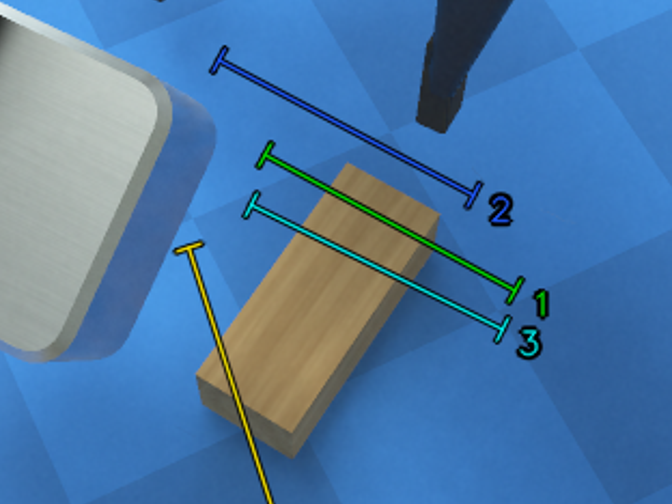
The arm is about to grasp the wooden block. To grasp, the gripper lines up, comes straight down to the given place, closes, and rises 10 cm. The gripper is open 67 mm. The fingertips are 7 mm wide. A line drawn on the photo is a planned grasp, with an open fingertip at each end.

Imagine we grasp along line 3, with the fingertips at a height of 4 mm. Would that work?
Yes.
